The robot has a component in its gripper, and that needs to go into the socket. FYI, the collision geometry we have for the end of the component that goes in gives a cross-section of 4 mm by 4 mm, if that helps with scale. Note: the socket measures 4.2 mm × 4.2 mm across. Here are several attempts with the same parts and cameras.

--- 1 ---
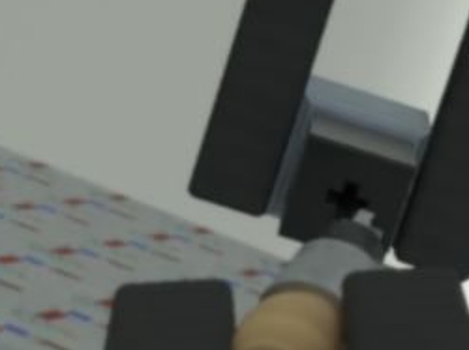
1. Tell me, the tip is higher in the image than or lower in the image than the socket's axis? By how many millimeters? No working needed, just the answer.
Lower, 1 mm
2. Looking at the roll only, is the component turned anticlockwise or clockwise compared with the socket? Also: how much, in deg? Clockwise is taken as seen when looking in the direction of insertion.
Anticlockwise, 1°
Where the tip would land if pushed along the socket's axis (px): (361, 210)
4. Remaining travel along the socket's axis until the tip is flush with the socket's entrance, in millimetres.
Unclear when looking along the axis: roughly 0 to 12 mm. A look from the side would settle it.

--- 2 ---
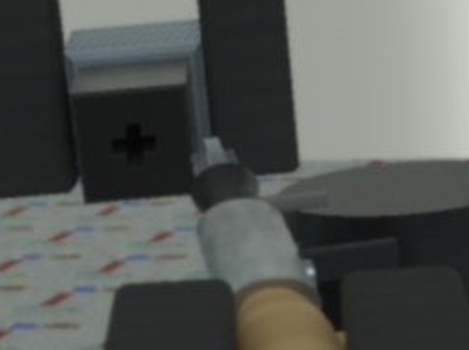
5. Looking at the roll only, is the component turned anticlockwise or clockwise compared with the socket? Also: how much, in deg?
0°
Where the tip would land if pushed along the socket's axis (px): (212, 151)
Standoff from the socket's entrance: 2 mm

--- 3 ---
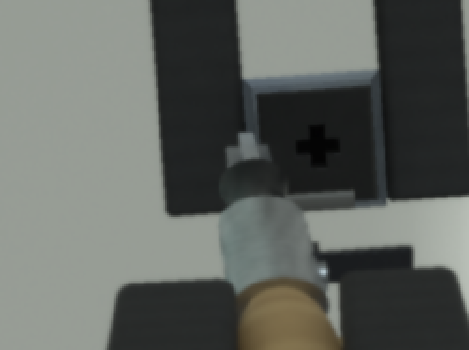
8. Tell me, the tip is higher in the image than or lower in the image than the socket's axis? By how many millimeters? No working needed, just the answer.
0 mm
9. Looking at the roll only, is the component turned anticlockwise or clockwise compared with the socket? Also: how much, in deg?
Clockwise, 1°
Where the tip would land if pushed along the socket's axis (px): (247, 151)
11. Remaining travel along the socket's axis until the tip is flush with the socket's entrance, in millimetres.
Unclear when looking along the axis: roughly 0 to 6 mm. A look from the side would settle it.

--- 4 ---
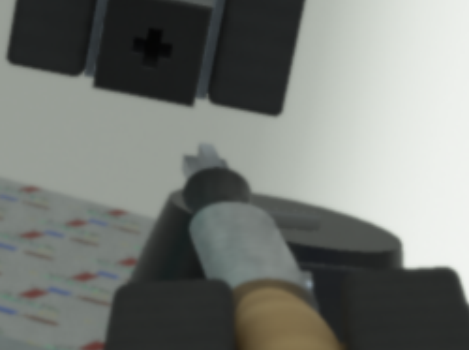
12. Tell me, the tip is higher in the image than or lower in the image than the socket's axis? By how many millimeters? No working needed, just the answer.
Lower, 6 mm
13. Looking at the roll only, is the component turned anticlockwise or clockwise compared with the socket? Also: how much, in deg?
Anticlockwise, 3°
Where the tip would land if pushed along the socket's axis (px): (205, 105)
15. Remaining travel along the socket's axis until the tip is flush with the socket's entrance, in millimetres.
Unclear when looking along the axis: roughly 9 to 30 mm. A look from the side would settle it.

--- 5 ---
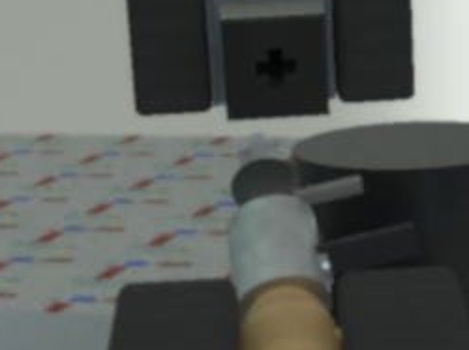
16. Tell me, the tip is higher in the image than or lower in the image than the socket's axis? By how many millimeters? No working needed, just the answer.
Lower, 2 mm
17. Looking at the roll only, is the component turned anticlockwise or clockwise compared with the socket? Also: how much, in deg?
Anticlockwise, 10°
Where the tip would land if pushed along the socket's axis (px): (252, 90)
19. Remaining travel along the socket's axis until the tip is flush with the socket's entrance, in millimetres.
Unclear when looking along the axis: roughly 7 to 28 mm. A look from the side would settle it.
